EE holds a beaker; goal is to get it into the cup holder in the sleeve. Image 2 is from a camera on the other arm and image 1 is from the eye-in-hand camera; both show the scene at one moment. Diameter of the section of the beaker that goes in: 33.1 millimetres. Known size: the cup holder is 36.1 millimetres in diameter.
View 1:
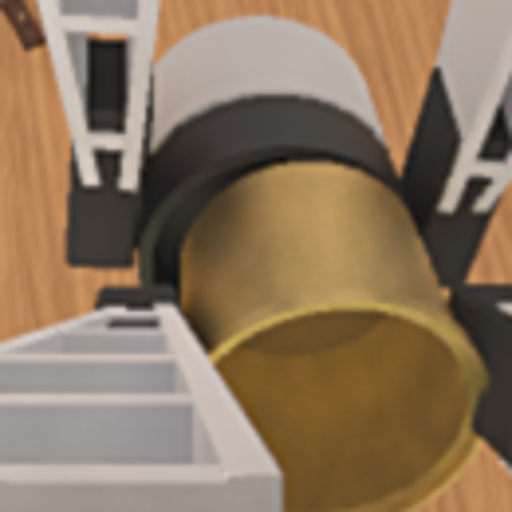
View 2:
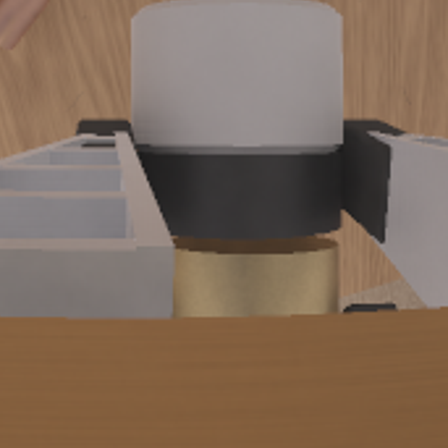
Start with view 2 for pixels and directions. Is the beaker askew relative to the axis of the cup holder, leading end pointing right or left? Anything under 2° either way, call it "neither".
neither

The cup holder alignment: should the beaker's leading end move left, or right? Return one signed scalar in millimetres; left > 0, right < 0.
2.6

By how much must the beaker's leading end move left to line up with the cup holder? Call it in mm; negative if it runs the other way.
2.6

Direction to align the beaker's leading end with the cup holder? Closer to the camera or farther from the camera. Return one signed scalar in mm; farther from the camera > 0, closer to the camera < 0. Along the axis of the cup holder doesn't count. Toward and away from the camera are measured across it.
2.3

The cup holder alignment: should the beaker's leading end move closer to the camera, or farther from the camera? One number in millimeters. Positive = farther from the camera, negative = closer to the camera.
2.3
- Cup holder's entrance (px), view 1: (279, 266)
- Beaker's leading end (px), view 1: (300, 265)
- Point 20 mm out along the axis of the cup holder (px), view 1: (295, 363)
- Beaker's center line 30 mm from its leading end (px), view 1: (330, 418)
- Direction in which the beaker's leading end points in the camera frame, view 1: [0.04, -0.60, 0.80]
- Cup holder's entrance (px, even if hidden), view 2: (236, 224)
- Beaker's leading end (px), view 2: (250, 242)
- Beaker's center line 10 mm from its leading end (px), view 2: (248, 295)
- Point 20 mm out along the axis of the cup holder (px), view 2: (233, 327)
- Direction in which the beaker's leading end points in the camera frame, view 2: [0.00, -1.00, 0.04]
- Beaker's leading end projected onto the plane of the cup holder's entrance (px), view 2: (250, 226)
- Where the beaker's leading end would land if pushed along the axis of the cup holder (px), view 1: (297, 252)

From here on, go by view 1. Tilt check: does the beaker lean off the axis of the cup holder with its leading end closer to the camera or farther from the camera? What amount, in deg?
Farther, 1°
